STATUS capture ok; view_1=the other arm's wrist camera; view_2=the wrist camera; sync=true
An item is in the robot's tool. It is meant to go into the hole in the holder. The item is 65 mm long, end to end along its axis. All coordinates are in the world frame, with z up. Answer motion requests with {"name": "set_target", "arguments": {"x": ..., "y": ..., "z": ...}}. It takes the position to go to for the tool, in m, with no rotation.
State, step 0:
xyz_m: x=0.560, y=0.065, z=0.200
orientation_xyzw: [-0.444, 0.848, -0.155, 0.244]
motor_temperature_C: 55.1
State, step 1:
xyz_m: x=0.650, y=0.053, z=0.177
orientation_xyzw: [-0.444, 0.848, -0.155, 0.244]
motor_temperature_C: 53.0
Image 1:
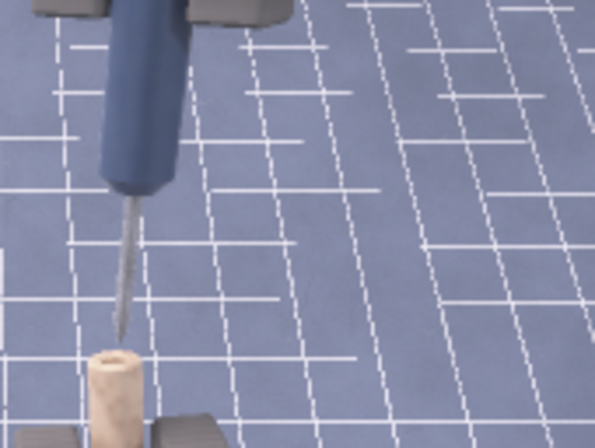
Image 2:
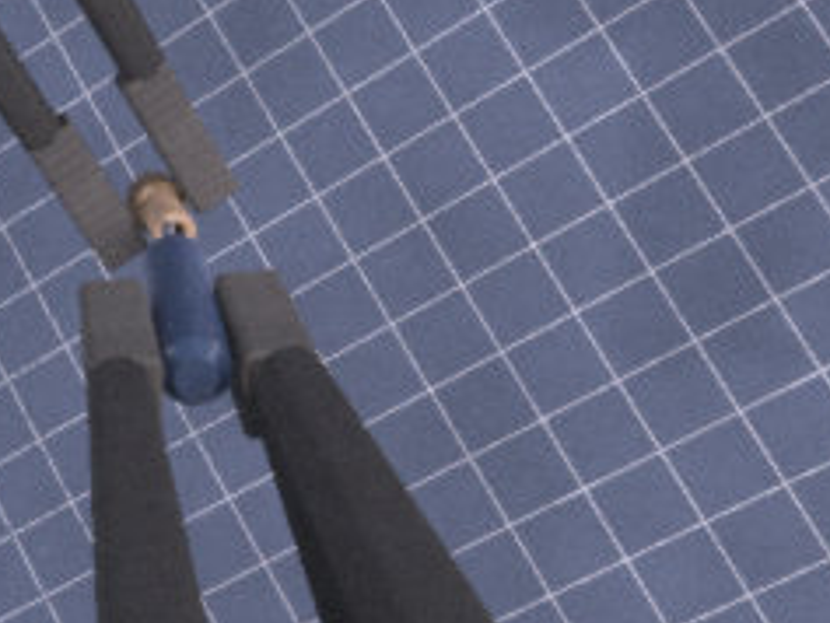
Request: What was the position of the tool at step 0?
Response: x=0.560, y=0.065, z=0.200
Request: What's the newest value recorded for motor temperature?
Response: 53.0 C
